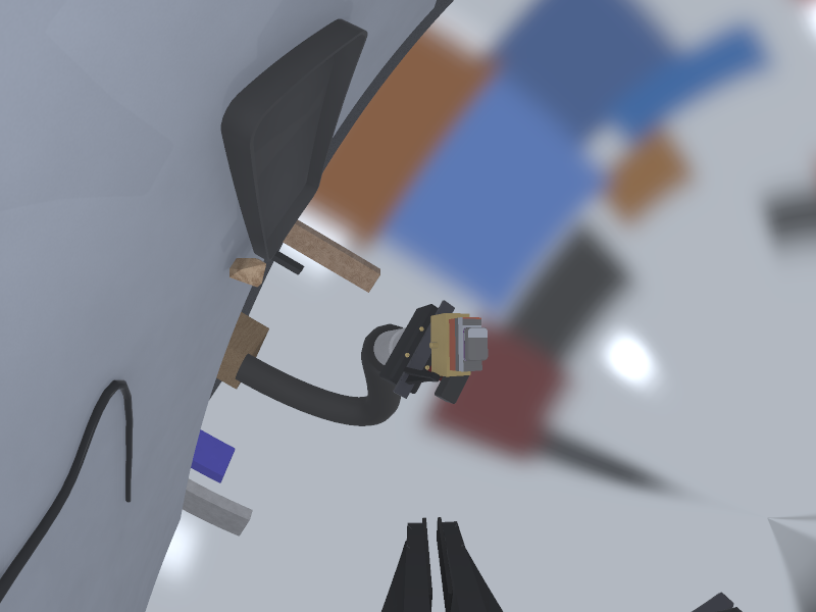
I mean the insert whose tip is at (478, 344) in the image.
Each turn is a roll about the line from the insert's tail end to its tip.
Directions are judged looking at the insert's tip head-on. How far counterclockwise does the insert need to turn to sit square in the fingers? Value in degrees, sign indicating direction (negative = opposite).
-31
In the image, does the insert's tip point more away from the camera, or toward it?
Toward
